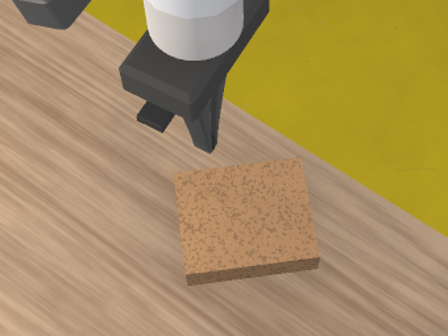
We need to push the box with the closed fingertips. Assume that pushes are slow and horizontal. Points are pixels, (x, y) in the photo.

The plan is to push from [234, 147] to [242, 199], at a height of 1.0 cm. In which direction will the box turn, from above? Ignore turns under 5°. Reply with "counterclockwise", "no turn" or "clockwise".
no turn
